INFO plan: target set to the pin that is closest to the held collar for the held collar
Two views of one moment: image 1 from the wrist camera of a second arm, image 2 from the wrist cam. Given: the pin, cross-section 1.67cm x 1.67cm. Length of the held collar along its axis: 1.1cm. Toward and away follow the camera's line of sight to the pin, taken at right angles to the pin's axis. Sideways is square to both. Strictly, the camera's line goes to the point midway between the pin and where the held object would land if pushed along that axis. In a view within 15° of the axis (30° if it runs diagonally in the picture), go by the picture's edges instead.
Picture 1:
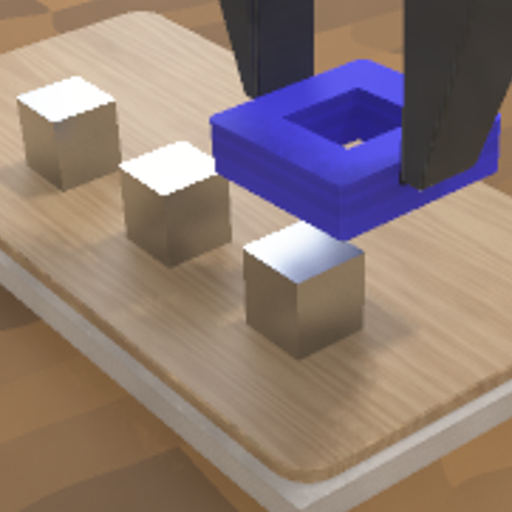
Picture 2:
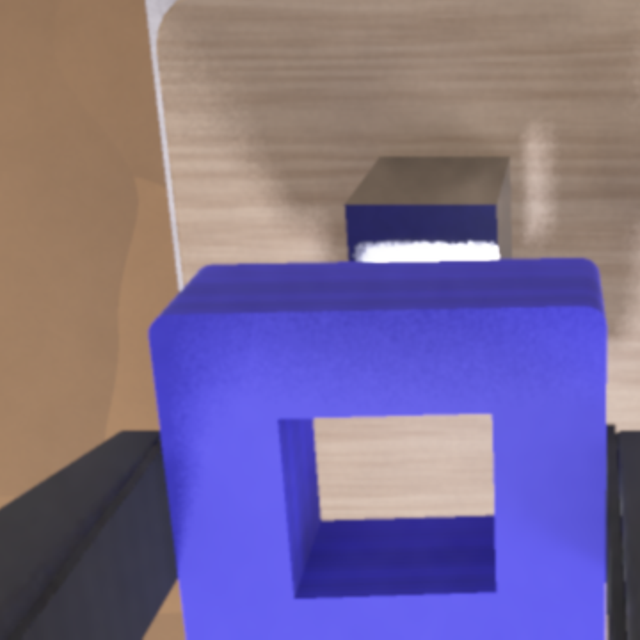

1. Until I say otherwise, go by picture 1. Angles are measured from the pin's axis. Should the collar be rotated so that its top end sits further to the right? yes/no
yes
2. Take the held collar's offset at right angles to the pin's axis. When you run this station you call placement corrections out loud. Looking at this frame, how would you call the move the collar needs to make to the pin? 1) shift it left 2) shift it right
1
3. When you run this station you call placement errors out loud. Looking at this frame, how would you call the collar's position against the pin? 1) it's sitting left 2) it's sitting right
2
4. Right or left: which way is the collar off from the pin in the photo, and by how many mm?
Right, 9.4 mm
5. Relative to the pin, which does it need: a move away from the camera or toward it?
toward
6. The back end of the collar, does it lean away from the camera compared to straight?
Yes
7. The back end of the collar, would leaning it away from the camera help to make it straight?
No
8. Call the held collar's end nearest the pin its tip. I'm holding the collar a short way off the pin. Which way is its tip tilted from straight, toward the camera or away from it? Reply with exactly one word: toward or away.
toward
